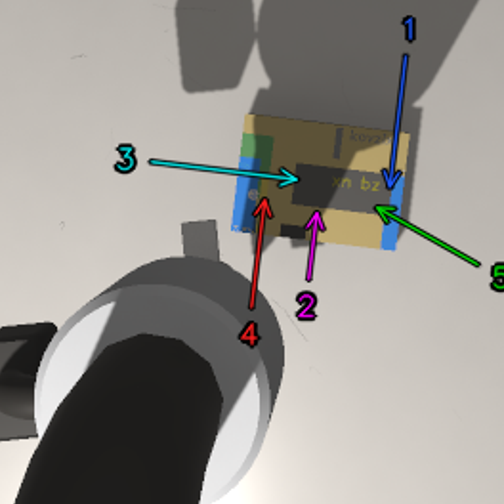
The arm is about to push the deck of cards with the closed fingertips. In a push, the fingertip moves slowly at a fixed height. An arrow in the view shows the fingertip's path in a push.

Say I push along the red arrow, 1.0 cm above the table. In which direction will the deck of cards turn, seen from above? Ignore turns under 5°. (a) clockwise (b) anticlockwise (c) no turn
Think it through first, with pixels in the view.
The push goes from (251, 307) to (264, 200).
In the view, it goes mostly up.
The center of mass is at (320, 181).
The push's line passes left of the center of mass.
Pushing up, left of the center of mass, turns it clockwise.
Answer: a
